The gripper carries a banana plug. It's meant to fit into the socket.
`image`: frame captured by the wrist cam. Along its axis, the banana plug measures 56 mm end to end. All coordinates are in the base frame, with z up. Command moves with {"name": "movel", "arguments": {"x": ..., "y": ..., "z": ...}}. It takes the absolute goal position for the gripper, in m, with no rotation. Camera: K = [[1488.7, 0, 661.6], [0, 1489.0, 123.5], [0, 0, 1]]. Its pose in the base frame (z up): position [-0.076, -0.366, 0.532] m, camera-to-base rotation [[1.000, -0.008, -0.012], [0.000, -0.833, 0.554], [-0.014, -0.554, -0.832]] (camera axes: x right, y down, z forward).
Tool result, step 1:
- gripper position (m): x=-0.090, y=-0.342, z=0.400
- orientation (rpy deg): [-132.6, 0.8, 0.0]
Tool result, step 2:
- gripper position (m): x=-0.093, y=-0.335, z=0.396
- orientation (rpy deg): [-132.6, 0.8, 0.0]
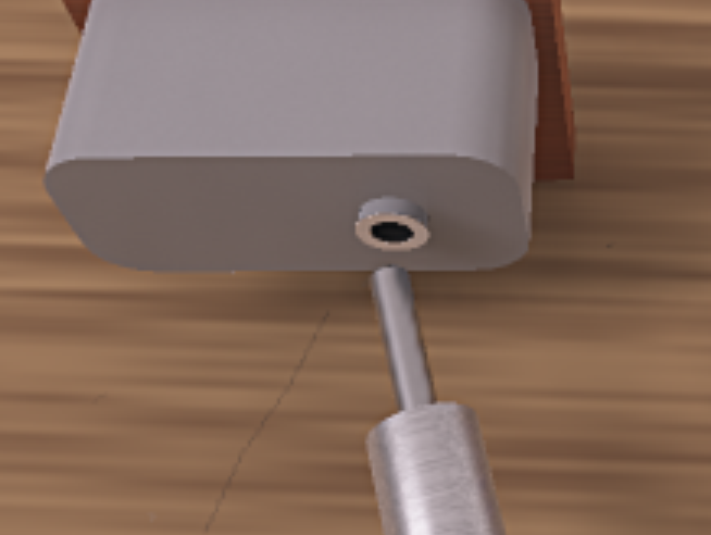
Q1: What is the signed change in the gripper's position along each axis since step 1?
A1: x=-0.003, y=0.007, z=-0.004

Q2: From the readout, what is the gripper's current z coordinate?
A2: 0.396

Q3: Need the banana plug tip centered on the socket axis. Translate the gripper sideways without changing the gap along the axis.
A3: {"name": "movel", "arguments": {"x": -0.093, "y": -0.335, "z": 0.396}}
